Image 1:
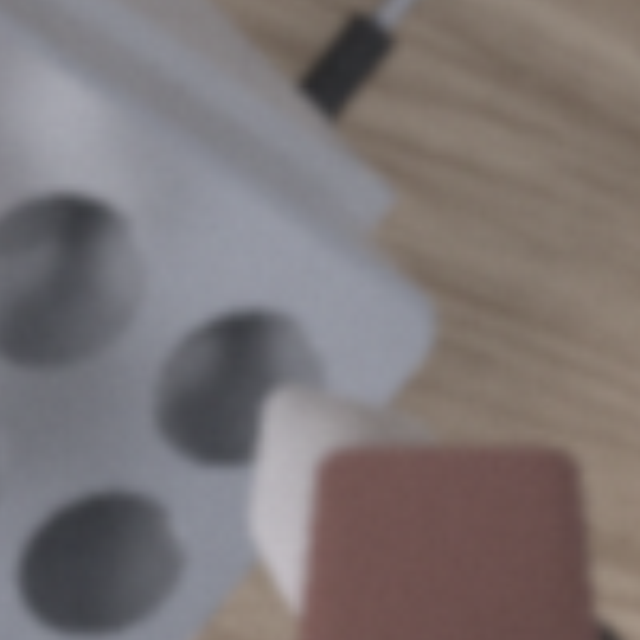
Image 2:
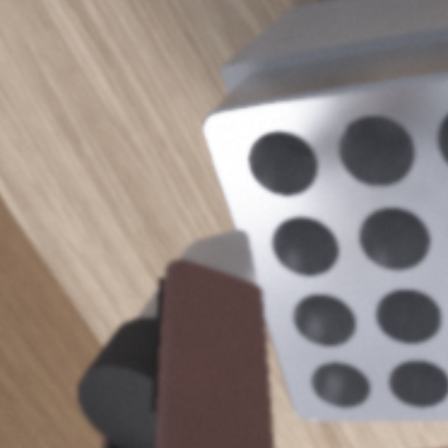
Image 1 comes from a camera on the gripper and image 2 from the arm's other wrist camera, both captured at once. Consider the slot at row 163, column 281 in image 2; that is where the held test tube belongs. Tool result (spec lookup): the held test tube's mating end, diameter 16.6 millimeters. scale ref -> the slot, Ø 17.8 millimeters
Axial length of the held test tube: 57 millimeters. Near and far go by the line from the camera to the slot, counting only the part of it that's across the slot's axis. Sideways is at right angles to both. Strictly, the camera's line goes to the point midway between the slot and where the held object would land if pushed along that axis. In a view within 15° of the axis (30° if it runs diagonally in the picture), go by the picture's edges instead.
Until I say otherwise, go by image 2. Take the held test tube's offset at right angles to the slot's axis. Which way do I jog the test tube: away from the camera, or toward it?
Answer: toward
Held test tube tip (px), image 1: (289, 406)
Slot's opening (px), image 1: (240, 390)
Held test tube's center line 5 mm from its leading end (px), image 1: (308, 435)
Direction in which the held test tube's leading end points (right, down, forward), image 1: [-0.39, -0.61, 0.69]
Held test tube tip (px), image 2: (240, 236)
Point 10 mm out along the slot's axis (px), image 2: (270, 182)
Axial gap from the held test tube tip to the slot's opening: 0.0200 m
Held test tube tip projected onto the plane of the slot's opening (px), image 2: (266, 196)
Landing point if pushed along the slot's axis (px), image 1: (220, 303)
